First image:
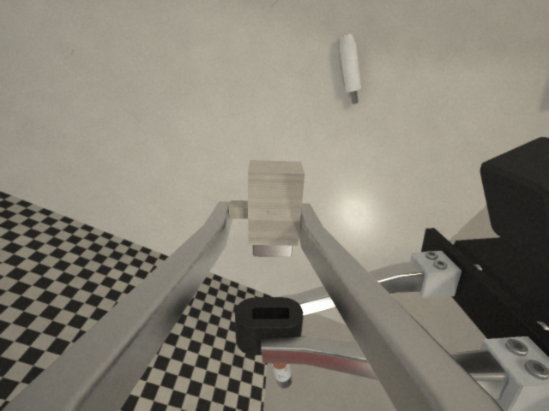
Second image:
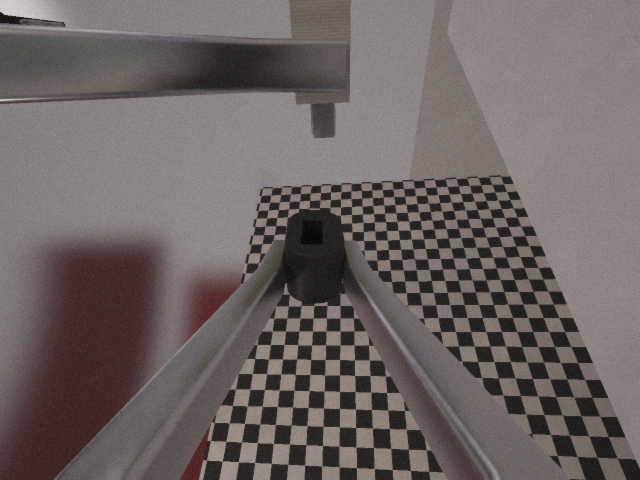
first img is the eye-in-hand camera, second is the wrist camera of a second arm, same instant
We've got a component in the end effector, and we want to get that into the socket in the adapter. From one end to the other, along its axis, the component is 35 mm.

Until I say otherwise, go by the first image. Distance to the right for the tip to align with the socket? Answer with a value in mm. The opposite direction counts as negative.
0.4
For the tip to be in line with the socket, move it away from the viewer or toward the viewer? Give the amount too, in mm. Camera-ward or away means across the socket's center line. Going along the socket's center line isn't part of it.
Toward, 2.7 mm
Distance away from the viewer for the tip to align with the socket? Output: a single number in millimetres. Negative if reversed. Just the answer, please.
-2.7
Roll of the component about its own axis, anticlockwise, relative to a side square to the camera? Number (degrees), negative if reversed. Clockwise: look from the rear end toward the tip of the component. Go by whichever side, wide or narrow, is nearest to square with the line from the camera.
2.3
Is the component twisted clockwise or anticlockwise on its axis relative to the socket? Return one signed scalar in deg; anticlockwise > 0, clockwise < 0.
-0.8
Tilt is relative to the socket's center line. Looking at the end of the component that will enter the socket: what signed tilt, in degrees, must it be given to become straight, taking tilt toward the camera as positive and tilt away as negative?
2.6°
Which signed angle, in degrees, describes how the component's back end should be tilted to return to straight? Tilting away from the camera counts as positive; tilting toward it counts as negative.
+2.6°
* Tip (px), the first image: (272, 252)
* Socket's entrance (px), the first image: (270, 312)
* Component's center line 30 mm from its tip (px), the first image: (275, 180)
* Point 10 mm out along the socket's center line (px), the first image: (271, 294)
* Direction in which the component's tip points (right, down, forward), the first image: [-0.04, 0.88, 0.47]
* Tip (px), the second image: (323, 131)
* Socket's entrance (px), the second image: (312, 230)
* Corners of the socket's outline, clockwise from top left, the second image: (302, 219), (322, 219), (323, 243), (301, 243)
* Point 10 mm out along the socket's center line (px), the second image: (312, 199)
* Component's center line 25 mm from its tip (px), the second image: (320, 10)
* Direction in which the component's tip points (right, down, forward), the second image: [0.03, 0.87, 0.50]
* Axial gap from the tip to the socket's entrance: 28.3 mm
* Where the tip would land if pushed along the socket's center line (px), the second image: (321, 230)
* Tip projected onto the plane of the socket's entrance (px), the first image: (270, 307)
